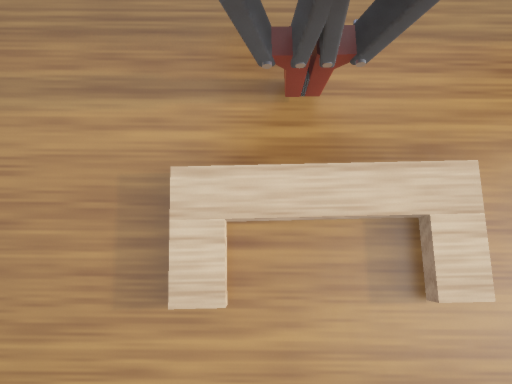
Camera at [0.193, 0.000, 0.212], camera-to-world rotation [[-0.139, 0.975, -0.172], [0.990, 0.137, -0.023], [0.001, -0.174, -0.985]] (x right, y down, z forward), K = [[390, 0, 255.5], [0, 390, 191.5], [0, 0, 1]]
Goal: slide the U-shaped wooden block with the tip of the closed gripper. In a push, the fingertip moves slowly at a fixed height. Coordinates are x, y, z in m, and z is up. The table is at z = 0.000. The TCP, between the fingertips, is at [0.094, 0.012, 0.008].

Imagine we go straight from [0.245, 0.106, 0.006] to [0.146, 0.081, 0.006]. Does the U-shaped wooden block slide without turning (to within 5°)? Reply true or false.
false
